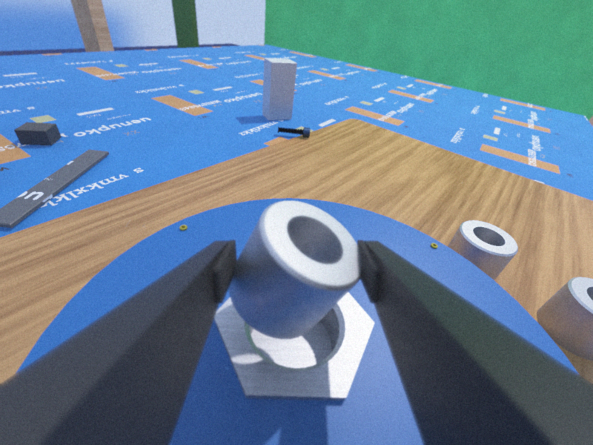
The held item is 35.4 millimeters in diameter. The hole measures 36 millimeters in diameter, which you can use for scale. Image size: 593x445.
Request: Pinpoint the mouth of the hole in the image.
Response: [295, 318]

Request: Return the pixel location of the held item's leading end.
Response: [276, 291]

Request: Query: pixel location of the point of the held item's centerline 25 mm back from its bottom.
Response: [309, 247]

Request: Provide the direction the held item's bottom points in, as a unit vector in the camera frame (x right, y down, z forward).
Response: [-0.45, 0.69, 0.57]

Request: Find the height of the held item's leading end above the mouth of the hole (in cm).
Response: 1.56 cm

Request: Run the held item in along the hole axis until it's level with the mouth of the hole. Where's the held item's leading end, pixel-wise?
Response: [273, 316]
